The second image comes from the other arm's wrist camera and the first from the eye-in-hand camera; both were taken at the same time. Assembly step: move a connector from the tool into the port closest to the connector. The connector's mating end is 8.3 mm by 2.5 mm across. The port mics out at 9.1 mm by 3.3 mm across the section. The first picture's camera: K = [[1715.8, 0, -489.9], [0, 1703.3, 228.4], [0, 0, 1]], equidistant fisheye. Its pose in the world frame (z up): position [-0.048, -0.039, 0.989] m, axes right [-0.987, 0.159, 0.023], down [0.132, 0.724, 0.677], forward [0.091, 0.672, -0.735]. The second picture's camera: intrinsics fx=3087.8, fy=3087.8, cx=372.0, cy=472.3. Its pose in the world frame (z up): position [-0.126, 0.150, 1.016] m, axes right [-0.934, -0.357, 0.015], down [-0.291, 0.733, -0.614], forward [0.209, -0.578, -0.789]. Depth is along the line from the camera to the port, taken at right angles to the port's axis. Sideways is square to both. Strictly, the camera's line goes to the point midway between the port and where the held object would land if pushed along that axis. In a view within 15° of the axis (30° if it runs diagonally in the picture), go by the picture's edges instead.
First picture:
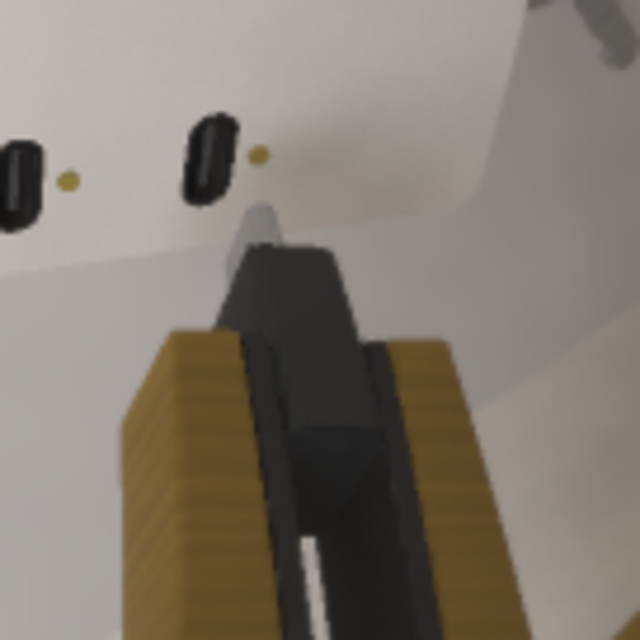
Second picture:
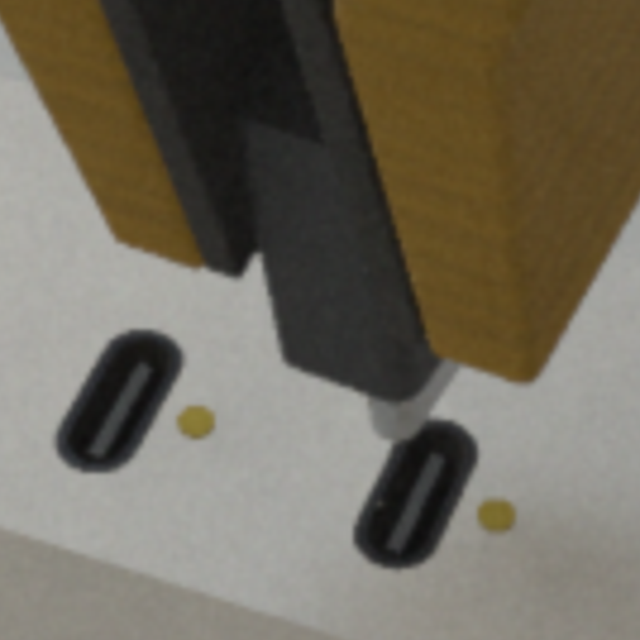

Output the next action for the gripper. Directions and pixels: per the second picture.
Swing the connector's rear end 7° to the right, pivoting on its leading end. Roll it 8° anticlockwise, as seen from its rear end. Then guide it straight in.
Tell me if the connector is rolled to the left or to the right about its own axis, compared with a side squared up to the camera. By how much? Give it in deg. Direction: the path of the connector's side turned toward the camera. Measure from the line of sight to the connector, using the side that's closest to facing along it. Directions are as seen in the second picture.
left, 36°
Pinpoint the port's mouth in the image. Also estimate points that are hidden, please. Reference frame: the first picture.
(209, 160)
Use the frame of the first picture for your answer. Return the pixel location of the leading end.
(248, 237)
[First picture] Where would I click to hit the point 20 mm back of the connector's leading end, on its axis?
(300, 436)
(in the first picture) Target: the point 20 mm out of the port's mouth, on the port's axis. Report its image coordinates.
(289, 332)
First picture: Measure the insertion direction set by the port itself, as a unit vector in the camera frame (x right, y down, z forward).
[-0.02, -0.68, 0.74]
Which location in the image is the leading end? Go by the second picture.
(425, 383)
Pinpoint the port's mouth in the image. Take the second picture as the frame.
(416, 492)
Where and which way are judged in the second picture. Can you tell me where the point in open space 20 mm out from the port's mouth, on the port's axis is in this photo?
(427, 235)
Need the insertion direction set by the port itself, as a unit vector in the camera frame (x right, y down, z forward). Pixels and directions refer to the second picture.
[-0.02, 0.61, 0.79]
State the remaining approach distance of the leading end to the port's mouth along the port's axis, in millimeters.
9.3 mm
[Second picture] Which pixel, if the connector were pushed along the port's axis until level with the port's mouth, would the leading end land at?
(420, 496)
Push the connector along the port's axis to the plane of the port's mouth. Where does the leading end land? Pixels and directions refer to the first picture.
(212, 161)
